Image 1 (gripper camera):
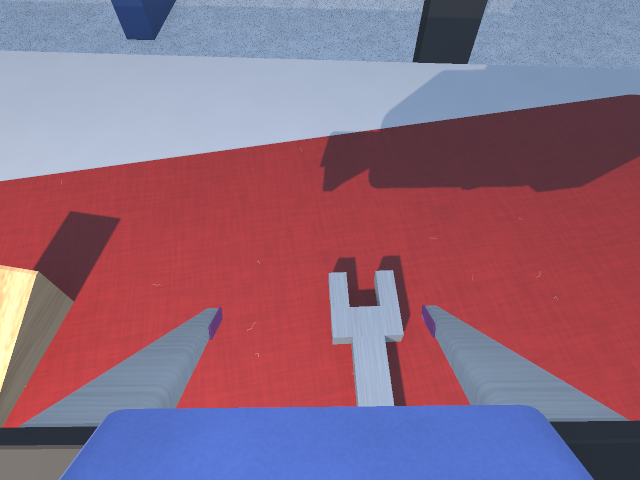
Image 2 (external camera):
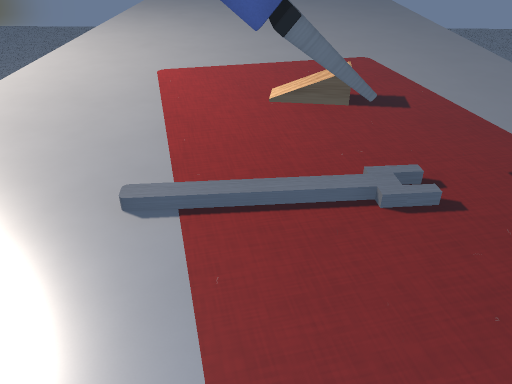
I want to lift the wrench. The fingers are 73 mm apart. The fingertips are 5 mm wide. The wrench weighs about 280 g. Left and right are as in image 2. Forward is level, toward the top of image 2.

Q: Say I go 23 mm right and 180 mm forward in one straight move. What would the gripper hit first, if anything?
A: Nothing
